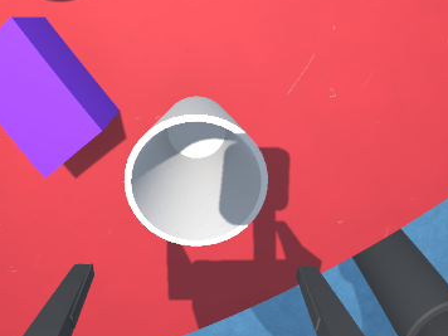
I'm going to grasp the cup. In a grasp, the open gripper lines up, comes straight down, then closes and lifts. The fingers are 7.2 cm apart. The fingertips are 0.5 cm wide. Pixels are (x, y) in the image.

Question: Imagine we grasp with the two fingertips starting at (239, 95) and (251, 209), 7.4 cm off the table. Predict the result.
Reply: It slips out as the fingers close.
